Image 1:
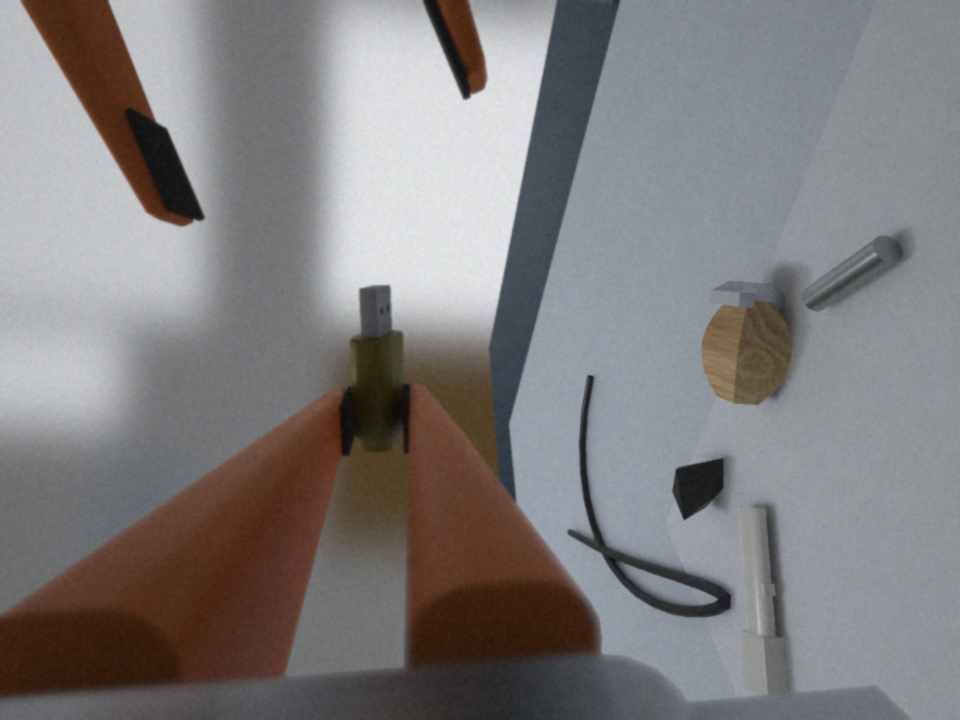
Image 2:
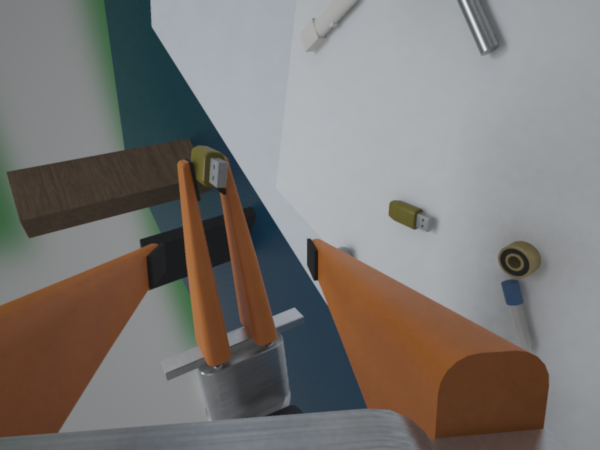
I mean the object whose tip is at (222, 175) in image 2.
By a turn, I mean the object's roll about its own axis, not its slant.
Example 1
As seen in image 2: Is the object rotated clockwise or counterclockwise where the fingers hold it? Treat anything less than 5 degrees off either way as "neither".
Clockwise
